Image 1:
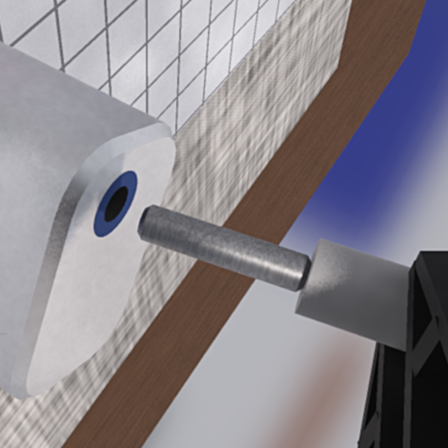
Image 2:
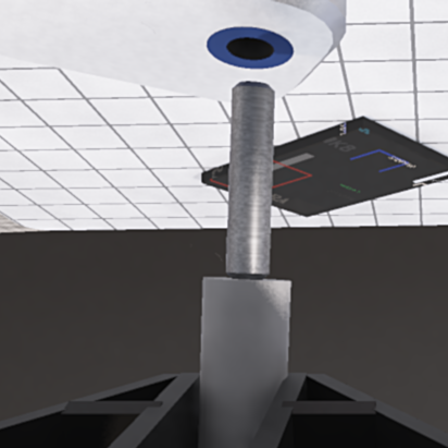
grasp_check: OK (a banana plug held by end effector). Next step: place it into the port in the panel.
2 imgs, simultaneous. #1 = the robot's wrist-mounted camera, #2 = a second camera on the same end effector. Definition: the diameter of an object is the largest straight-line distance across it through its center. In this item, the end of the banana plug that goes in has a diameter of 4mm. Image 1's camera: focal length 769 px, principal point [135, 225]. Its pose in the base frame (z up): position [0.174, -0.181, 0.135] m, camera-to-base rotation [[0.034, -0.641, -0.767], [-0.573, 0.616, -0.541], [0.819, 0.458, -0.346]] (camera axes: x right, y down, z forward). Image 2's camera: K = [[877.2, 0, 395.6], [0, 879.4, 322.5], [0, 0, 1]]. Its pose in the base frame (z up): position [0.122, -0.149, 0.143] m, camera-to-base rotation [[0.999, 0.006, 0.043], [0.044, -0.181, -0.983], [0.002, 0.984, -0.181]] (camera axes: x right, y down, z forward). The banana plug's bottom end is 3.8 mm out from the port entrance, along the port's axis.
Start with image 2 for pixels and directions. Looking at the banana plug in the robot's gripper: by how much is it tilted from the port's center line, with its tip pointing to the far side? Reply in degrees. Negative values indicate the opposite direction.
-14

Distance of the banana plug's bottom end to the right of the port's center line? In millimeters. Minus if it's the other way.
0

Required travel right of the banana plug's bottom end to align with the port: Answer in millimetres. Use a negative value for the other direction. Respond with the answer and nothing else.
0

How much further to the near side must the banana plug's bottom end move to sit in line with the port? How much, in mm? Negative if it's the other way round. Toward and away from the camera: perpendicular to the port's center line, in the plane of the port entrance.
-1

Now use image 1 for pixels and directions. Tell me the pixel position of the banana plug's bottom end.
[142, 220]

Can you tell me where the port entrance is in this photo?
[115, 204]

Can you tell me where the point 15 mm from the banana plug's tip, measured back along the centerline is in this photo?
[278, 266]

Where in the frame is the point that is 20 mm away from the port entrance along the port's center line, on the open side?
[278, 294]

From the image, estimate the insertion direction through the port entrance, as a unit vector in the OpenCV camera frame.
[-0.82, -0.46, 0.35]

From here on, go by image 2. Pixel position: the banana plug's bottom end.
[253, 84]

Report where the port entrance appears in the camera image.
[250, 48]

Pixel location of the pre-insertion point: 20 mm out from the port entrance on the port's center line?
[244, 255]

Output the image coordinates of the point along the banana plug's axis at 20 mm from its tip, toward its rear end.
[246, 300]

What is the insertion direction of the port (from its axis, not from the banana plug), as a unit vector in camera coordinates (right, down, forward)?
[0.00, -0.98, 0.18]

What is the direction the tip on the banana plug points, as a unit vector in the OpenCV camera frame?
[0.04, -1.00, -0.07]

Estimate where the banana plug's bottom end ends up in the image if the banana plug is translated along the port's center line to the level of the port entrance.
[254, 45]

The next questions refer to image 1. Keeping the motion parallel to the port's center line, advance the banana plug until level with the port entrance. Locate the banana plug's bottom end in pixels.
[113, 204]

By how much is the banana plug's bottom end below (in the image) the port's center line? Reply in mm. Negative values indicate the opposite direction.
0
